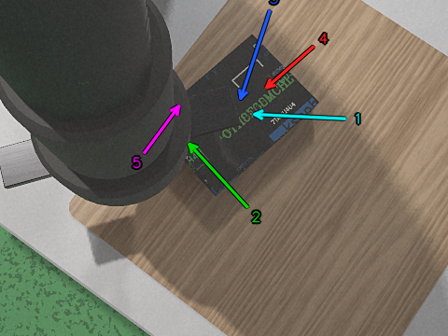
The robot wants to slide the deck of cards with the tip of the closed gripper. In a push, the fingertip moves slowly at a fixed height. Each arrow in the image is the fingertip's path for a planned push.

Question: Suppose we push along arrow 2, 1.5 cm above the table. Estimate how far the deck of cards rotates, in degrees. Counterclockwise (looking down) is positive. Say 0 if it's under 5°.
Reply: -39
